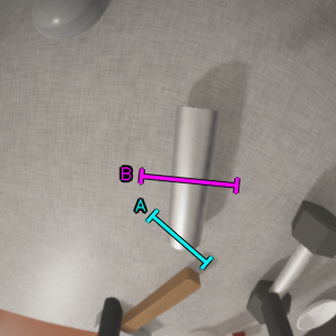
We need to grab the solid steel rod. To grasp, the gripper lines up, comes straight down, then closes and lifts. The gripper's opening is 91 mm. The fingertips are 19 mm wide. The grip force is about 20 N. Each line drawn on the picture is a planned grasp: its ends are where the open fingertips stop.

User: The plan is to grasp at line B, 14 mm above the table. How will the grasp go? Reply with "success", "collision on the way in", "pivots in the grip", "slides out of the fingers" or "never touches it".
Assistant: success
